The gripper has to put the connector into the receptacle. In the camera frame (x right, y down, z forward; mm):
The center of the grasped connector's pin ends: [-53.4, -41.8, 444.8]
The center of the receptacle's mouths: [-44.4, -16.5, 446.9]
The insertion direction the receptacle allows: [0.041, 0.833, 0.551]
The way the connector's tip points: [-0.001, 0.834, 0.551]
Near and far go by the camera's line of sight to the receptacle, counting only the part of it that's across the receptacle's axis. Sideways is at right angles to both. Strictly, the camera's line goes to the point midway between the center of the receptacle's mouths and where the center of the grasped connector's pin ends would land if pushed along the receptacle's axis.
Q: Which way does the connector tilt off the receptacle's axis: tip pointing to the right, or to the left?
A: left
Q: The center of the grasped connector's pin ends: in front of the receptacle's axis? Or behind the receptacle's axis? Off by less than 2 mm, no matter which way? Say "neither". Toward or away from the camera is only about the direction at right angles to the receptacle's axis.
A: behind
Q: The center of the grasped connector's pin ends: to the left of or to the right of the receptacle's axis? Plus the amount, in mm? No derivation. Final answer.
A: left, 6 mm
